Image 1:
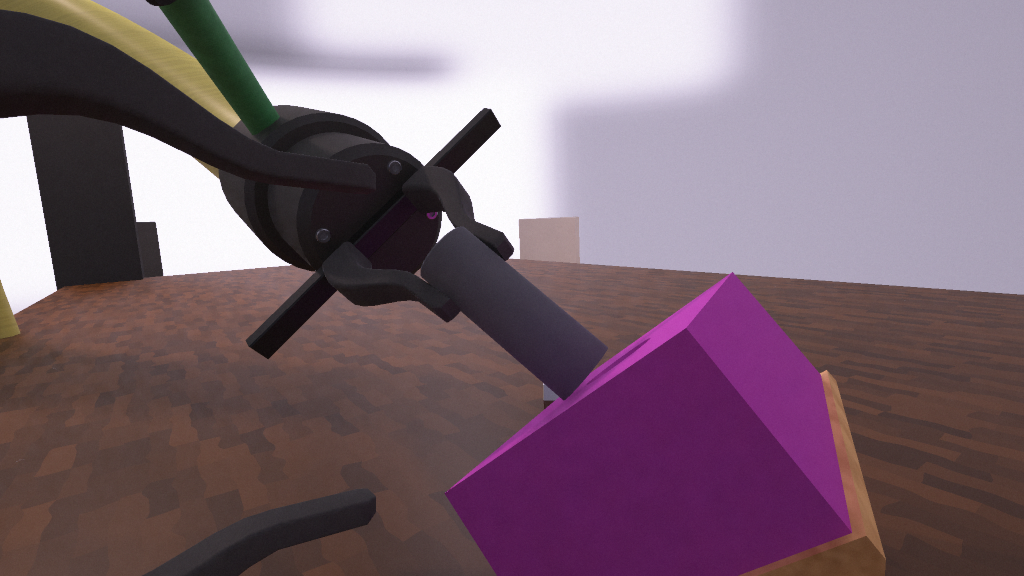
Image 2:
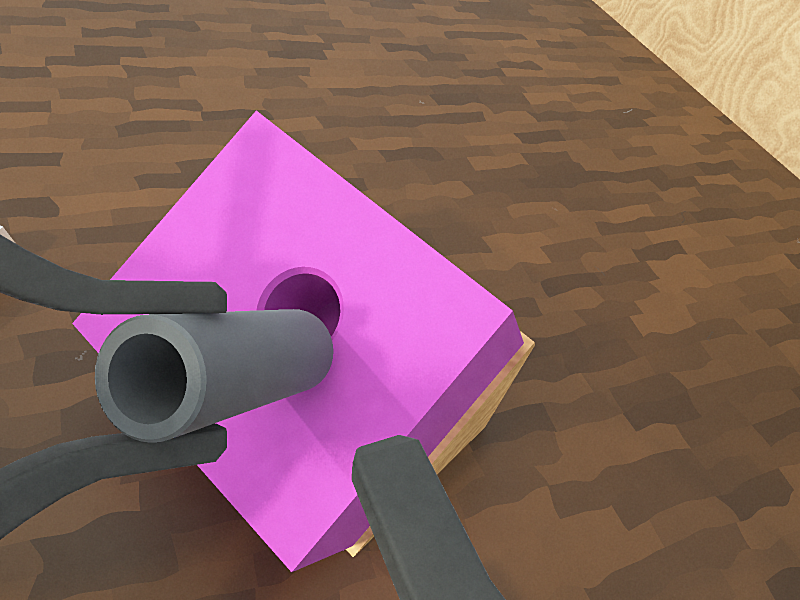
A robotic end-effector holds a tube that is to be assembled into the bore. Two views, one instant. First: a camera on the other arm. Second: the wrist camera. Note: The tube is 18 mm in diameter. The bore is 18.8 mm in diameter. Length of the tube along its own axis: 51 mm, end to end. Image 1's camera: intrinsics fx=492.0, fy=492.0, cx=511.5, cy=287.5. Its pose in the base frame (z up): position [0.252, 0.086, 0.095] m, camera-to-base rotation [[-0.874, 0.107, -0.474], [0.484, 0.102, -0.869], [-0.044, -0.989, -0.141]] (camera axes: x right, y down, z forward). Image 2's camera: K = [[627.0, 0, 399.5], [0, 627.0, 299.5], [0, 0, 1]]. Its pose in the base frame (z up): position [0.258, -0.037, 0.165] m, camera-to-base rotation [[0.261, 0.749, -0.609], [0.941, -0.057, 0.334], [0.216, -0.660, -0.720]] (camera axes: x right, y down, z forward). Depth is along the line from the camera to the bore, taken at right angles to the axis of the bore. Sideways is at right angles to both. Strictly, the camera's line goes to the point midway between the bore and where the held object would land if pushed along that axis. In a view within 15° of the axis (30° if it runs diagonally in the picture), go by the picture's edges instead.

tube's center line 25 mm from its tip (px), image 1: (512, 311)
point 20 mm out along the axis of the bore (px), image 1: (572, 301)
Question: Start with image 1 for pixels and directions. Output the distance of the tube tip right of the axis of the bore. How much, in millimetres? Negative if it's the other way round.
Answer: -8.7
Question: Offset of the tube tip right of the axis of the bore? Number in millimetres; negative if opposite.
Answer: -8.7
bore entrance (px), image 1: (618, 361)
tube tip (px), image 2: (294, 350)
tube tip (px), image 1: (585, 373)
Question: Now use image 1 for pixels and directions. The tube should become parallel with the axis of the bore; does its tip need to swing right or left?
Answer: left
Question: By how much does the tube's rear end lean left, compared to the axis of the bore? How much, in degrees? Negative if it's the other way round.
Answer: +13.1
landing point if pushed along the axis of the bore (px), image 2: (298, 352)
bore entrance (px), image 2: (299, 311)
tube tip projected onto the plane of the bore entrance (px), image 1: (591, 381)
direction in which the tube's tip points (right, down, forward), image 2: [0.24, 0.00, 0.97]
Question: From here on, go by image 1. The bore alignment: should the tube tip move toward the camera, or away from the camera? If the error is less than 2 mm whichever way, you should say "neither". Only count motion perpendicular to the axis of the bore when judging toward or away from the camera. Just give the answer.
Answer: away
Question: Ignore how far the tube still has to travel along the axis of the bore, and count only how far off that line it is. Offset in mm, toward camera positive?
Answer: 3.0 mm
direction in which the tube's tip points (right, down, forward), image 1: [0.76, 0.64, -0.14]
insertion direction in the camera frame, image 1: [0.58, 0.79, -0.19]
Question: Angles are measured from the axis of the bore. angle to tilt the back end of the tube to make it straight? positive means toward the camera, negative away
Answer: -3.5°
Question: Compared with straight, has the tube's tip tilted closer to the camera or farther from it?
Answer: Farther from the camera.
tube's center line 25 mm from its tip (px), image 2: (237, 361)
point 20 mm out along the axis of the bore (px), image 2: (258, 289)
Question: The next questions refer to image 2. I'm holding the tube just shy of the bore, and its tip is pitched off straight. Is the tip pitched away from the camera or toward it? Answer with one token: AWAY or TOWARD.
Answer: AWAY
